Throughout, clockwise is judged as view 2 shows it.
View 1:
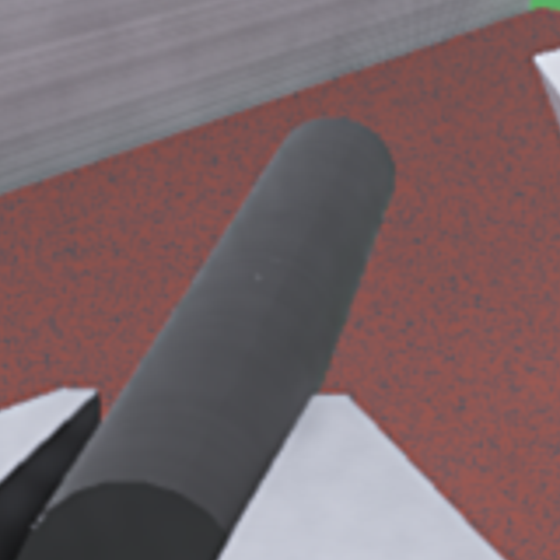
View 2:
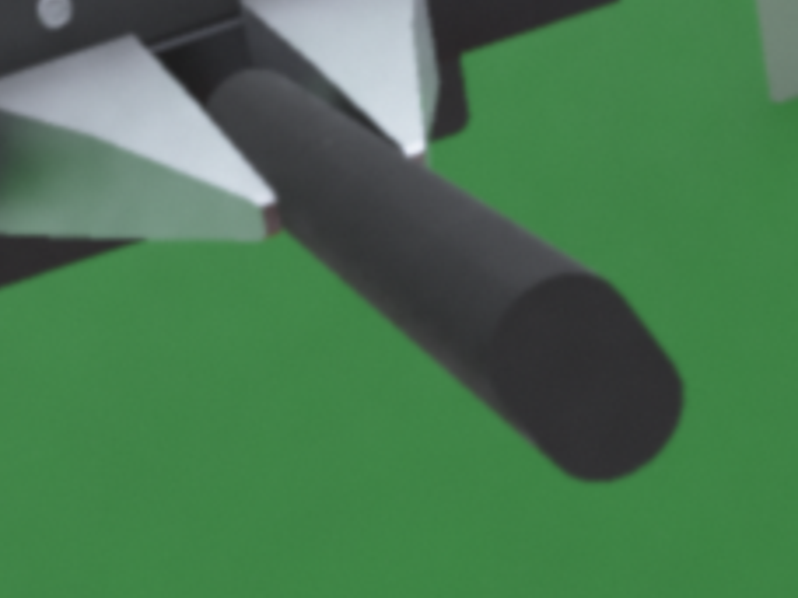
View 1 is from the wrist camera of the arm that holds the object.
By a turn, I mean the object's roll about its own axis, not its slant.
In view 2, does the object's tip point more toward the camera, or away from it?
toward
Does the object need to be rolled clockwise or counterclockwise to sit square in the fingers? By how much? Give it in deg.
clockwise, 26°
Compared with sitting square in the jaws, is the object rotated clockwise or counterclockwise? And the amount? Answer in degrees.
counterclockwise, 26°
